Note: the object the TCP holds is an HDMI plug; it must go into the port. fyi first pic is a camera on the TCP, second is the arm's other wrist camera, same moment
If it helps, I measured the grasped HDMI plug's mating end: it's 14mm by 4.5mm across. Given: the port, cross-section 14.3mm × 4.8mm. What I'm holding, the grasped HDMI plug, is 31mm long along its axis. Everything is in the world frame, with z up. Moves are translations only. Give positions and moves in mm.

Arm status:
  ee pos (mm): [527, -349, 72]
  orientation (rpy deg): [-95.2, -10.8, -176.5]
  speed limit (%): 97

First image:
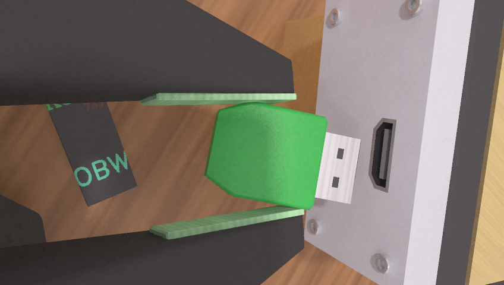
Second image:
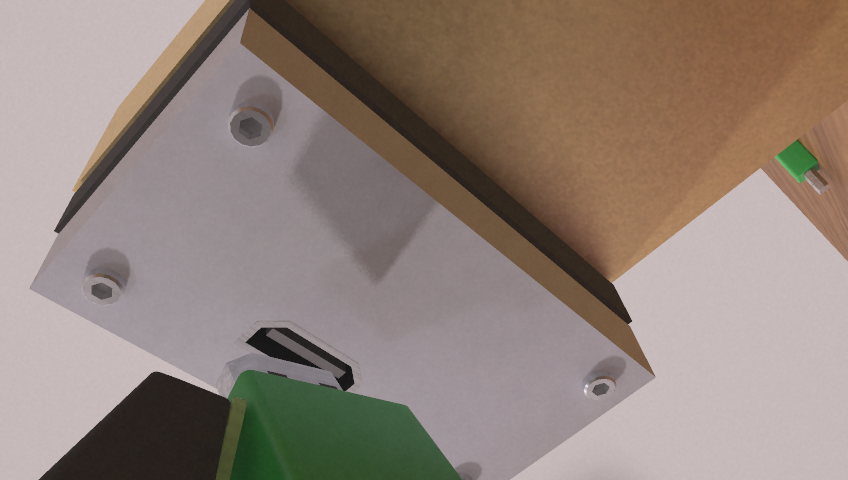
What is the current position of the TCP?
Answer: [527, -349, 72]

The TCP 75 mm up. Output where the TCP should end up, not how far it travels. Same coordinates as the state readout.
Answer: [527, -349, 147]
